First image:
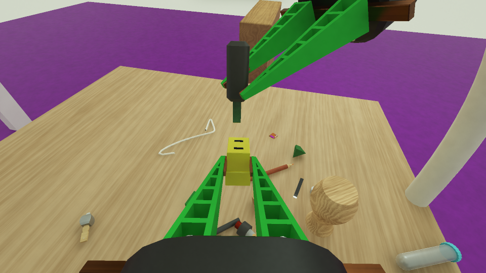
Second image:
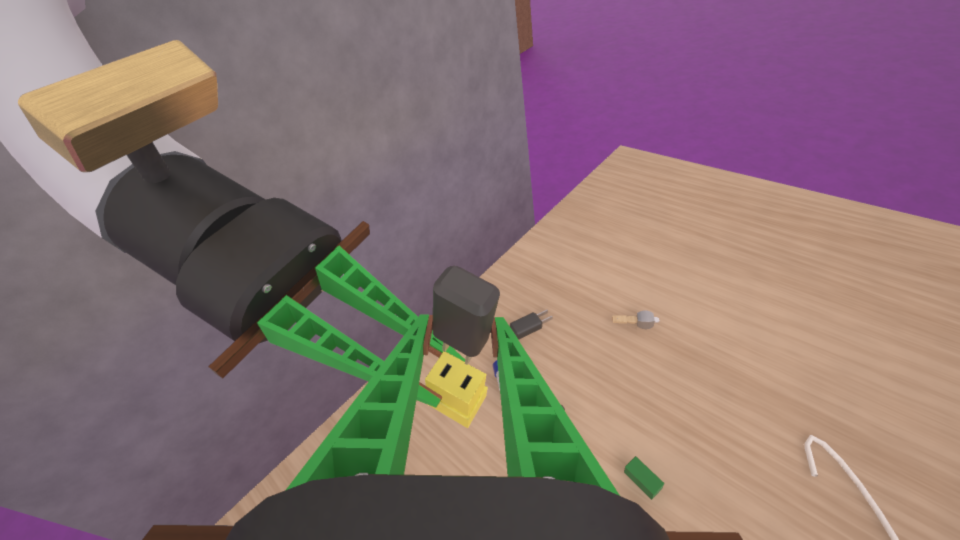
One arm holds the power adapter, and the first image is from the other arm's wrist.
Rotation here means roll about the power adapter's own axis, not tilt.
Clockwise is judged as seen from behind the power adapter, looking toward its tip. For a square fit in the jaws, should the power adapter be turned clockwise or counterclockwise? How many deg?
29.2° counterclockwise
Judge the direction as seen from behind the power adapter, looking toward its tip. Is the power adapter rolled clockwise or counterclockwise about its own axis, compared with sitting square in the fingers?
clockwise
